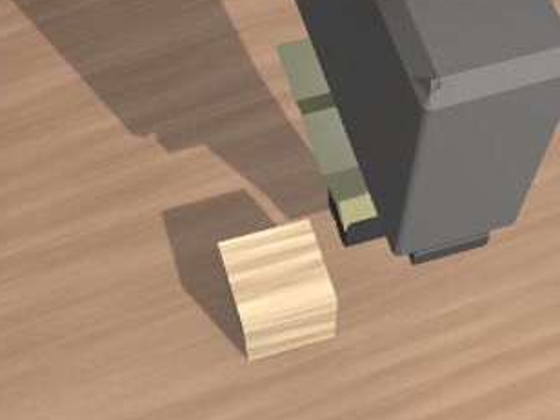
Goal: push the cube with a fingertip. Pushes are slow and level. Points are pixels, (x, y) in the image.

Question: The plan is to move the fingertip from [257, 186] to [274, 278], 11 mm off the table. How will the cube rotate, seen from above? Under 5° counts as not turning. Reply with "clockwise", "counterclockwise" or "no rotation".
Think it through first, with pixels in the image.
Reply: In the image, it goes mostly down.
The center of mass is at [277, 291]. Projected to the push's height, it's at [278, 295].
The push's line passes through the center of mass.
Pushing down, through the center of mass, slides it with almost no turn.
Answer: no rotation
